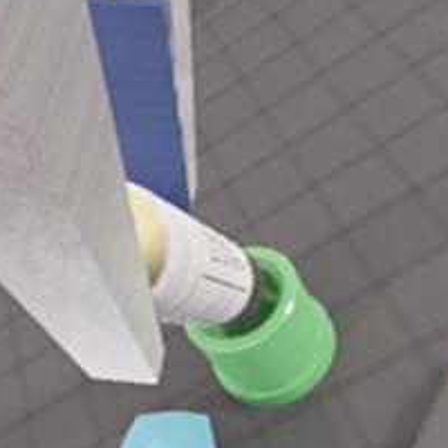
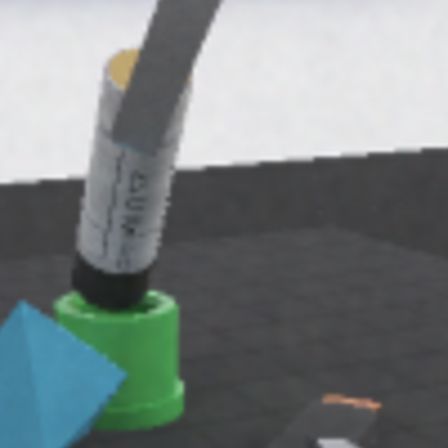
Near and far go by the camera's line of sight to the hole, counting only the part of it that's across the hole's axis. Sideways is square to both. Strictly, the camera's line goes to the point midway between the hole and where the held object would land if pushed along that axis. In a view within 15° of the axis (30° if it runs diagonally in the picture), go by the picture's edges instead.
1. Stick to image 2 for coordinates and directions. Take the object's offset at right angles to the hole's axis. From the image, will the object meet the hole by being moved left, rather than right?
No

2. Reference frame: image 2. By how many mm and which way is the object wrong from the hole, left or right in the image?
1.3 mm left

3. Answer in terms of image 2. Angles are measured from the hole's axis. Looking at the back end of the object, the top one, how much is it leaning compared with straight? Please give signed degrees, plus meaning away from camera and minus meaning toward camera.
-32°

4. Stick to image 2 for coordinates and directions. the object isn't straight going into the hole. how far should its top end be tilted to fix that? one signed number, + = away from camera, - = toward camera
+32°

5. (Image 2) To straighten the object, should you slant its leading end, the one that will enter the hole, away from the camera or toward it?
toward

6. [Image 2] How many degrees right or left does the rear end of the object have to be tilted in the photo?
8° left.
